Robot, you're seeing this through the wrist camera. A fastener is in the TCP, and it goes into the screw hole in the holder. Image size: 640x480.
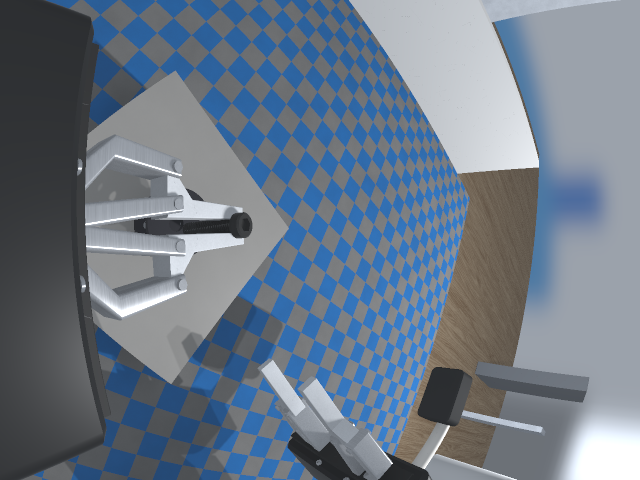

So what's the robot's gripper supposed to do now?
Swing the fastener's tail end 19° toward the camera, pivoting on its tip. Move the fastener 3.9 mm up in the image. Then guide it straight in.

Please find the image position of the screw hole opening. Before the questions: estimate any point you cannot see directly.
[176, 223]

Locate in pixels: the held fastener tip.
[187, 229]

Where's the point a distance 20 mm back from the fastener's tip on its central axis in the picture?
[213, 227]

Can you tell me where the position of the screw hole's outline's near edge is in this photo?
[169, 224]

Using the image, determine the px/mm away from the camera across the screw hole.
1.6

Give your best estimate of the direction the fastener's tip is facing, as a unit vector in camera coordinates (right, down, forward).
[-0.90, 0.03, 0.43]

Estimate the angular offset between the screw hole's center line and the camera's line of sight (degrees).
23

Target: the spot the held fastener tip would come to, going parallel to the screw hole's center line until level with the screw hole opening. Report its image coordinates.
[177, 230]
